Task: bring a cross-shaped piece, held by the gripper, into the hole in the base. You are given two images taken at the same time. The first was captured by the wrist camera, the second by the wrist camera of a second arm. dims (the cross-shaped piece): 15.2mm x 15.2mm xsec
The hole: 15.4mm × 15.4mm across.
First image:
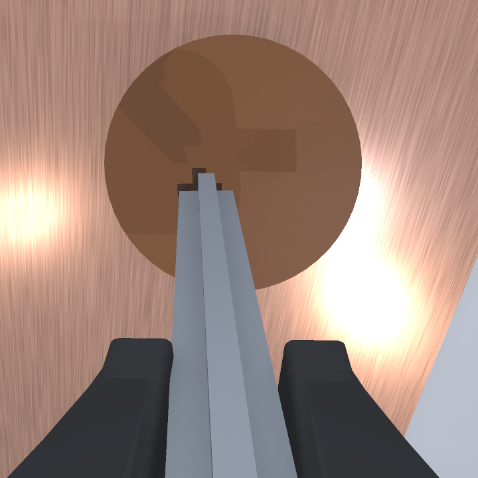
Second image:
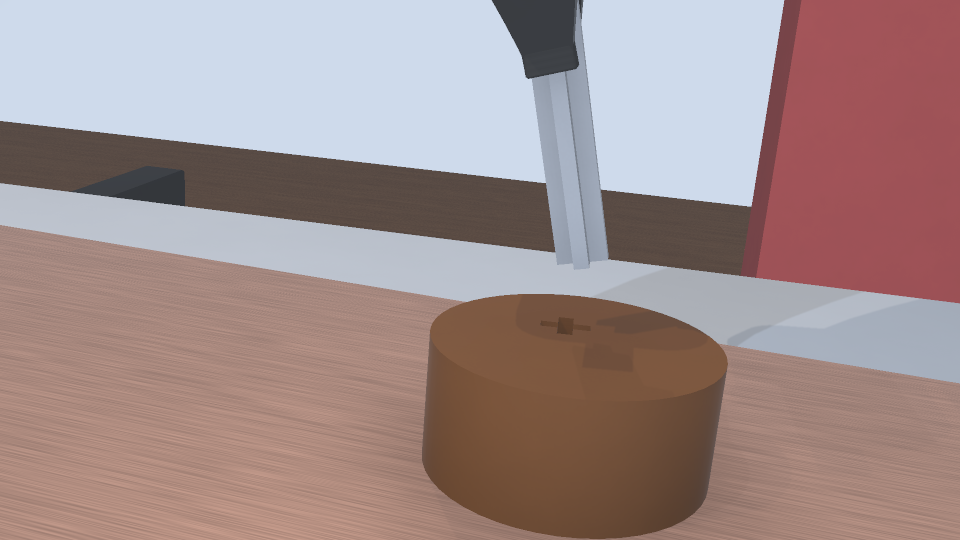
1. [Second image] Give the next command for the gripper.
Swing the cross-shaped piece's back end 13 degrees right and 6 degrees away from the camera, pivoting on its tip. Move the cross-shaped piece 3 mm left and 4 mm away from the camera. Then slide it straight in.
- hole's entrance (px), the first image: (199, 190)
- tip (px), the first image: (206, 197)
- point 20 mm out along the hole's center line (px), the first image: (194, 205)
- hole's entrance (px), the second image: (565, 325)
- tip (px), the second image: (582, 259)
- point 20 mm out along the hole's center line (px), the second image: (572, 264)
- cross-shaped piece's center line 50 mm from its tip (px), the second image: (562, 95)
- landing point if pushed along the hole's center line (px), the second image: (574, 331)
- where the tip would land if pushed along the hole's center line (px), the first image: (210, 181)

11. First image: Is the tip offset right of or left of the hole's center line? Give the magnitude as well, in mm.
right, 4 mm

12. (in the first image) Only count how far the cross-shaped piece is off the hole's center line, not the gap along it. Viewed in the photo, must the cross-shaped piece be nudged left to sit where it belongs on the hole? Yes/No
Yes
